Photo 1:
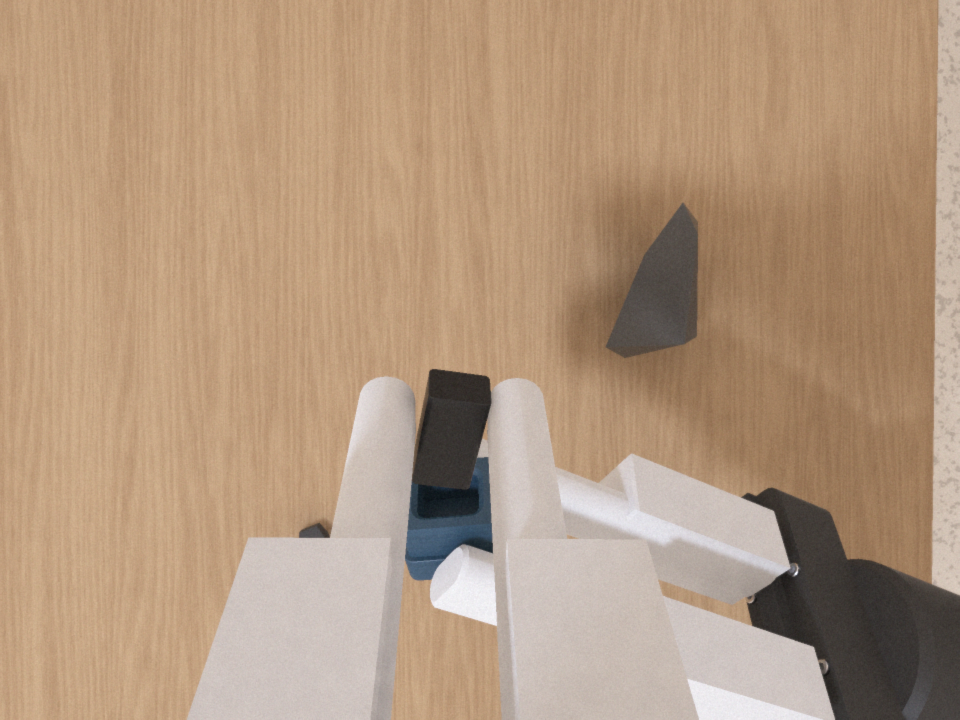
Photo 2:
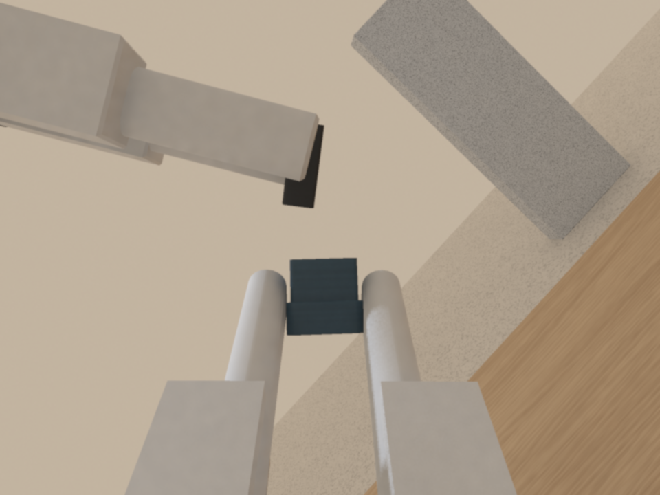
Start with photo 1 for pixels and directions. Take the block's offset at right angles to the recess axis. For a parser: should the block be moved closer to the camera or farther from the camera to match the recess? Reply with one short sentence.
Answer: It should be moved farther from the camera.

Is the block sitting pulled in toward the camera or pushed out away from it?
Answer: Pulled in toward the camera, 7.8 mm.

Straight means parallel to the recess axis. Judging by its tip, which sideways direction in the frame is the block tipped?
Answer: Left

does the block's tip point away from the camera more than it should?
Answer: no
